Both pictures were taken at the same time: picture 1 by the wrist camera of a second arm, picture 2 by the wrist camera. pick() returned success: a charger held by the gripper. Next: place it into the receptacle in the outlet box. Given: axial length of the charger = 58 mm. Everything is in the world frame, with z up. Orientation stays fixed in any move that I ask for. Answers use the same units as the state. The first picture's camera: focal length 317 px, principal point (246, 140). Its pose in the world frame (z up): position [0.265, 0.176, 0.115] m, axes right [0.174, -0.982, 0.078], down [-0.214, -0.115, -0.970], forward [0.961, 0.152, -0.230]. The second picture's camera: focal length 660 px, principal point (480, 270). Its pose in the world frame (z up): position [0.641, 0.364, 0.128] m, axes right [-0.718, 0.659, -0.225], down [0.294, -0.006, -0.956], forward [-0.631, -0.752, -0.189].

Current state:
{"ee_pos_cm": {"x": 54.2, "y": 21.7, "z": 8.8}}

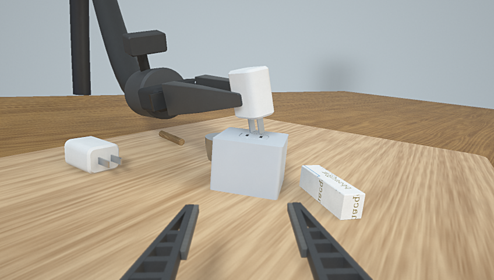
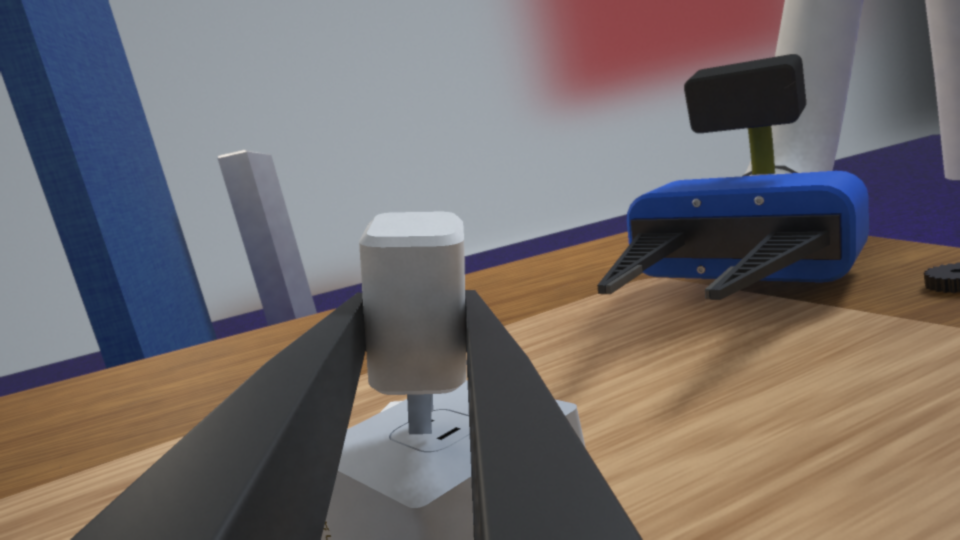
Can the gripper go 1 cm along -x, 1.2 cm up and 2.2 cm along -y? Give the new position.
{"x": 53.2, "y": 19.5, "z": 10.0}
